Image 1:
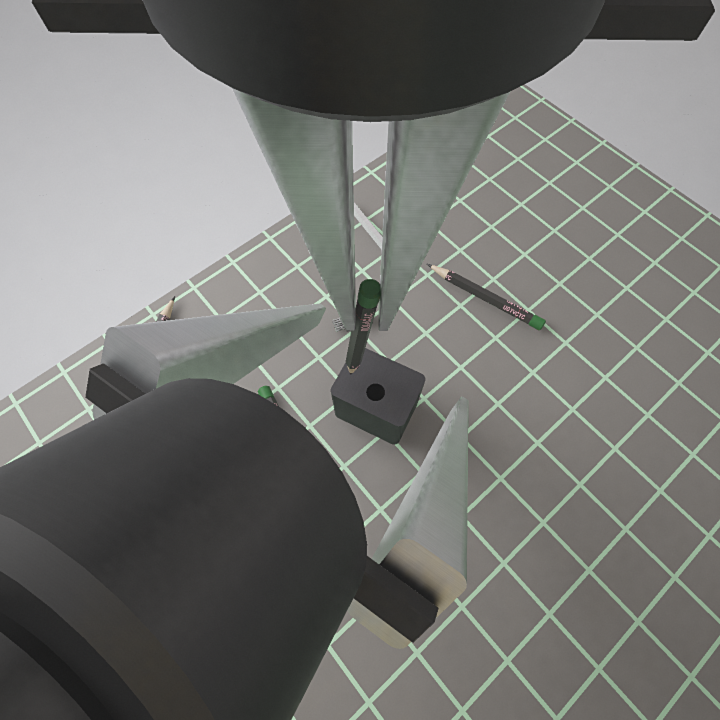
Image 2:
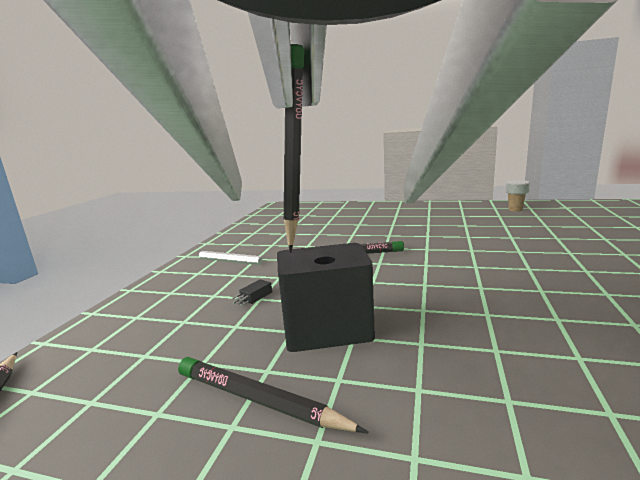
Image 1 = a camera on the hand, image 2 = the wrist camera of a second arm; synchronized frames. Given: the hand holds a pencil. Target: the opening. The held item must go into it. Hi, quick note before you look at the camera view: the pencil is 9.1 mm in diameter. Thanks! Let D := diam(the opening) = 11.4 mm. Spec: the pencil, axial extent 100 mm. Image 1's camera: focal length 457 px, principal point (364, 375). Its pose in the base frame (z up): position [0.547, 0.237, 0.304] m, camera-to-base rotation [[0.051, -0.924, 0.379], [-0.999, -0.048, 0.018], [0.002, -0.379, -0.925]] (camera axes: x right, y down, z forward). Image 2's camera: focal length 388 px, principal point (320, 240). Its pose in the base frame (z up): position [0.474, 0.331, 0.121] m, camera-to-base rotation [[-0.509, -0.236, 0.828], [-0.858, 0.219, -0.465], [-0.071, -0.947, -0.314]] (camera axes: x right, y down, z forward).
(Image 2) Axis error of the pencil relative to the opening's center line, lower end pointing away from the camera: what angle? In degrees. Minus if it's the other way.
-1
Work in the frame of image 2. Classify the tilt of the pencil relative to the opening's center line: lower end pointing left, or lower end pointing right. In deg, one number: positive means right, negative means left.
-6
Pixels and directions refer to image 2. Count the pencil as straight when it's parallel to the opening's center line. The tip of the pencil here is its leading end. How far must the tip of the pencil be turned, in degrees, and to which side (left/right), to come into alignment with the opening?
6 degrees, right
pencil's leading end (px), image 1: (350, 373)
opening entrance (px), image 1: (375, 392)
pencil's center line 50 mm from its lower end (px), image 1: (358, 339)
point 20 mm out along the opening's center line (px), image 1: (376, 380)
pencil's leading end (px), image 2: (290, 252)
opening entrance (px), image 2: (324, 260)
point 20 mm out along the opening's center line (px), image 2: (322, 224)
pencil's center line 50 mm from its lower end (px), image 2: (292, 157)
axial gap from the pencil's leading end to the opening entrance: 5.8 mm
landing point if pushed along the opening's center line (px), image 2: (291, 262)
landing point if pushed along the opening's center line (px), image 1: (350, 377)
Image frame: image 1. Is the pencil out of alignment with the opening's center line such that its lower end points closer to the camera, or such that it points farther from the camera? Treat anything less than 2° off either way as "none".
farther
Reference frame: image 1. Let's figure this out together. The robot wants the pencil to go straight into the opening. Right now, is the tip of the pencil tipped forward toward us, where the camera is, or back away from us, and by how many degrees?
Back away from us, 3 degrees.
